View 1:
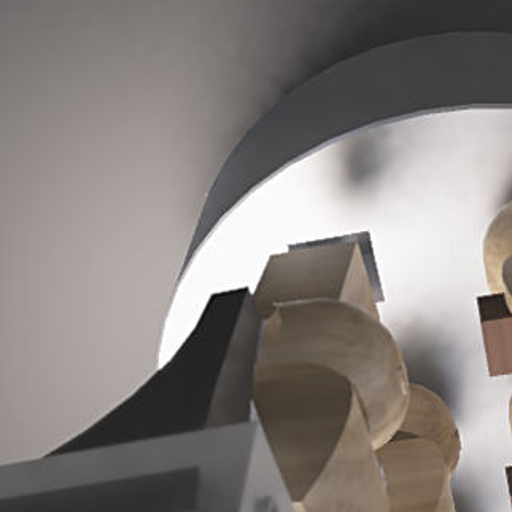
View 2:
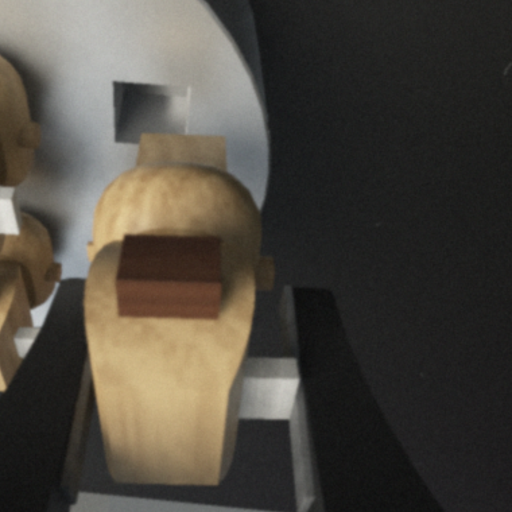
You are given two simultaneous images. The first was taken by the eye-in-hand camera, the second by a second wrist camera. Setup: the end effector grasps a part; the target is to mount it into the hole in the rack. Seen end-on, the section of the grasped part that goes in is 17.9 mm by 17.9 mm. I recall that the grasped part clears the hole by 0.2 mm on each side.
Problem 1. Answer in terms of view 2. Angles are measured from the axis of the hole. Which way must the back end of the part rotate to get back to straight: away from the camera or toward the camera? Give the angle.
Away from the camera, 8°
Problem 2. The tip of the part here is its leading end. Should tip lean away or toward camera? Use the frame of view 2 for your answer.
toward
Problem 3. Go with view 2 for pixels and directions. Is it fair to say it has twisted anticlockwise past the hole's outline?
Yes
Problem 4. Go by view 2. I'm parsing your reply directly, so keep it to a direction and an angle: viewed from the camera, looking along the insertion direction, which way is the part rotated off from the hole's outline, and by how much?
counterclockwise 3°
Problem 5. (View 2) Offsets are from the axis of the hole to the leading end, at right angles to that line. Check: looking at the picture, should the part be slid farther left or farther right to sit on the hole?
Farther left
